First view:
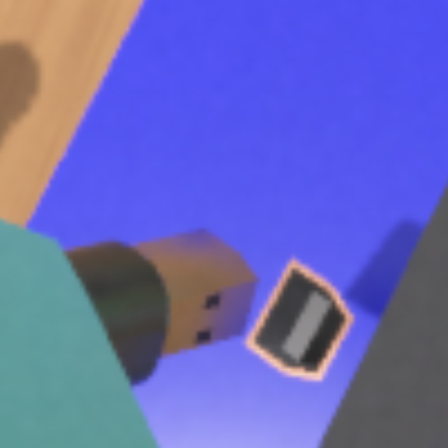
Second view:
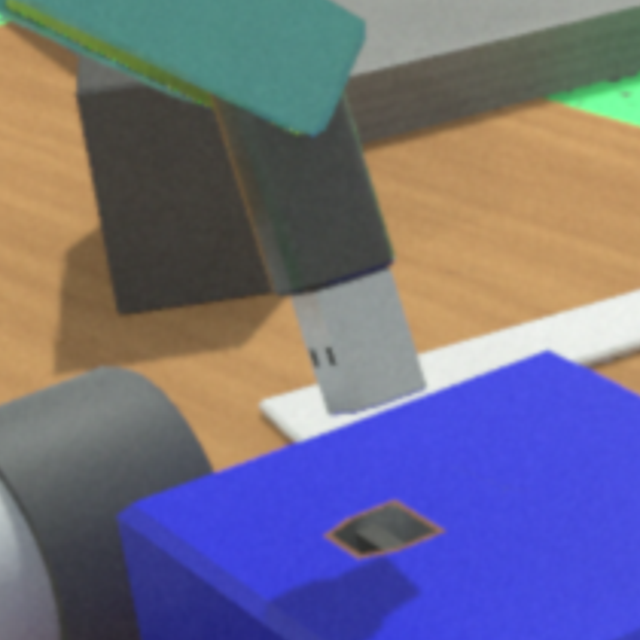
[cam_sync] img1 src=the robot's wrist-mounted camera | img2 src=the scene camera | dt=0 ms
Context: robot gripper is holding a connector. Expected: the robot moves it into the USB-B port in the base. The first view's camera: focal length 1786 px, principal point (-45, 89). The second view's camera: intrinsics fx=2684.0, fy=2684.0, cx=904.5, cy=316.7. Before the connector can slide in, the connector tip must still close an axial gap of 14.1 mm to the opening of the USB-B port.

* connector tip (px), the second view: (375, 403)
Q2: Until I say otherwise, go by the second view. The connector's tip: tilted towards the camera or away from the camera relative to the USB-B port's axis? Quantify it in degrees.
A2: towards, 18.6 deg
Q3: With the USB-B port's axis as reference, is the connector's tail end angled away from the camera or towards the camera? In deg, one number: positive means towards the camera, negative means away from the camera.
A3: -18.6
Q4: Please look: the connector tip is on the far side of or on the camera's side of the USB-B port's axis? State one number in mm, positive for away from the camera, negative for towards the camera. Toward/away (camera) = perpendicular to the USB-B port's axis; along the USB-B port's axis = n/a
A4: -1.4
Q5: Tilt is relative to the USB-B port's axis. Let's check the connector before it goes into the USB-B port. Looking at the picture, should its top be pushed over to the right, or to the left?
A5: Right
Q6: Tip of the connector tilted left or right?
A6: Right
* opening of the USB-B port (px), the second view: (380, 531)
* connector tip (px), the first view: (224, 286)
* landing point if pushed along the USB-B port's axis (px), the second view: (395, 535)
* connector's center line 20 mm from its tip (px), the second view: (310, 198)
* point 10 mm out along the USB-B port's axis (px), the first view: (243, 312)
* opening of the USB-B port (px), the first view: (302, 325)
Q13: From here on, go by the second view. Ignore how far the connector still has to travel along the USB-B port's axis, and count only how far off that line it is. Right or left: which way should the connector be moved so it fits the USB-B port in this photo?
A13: left
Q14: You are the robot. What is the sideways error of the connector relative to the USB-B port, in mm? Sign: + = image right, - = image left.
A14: +1.3 mm
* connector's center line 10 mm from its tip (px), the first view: (143, 307)
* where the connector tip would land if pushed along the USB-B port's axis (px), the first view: (307, 305)
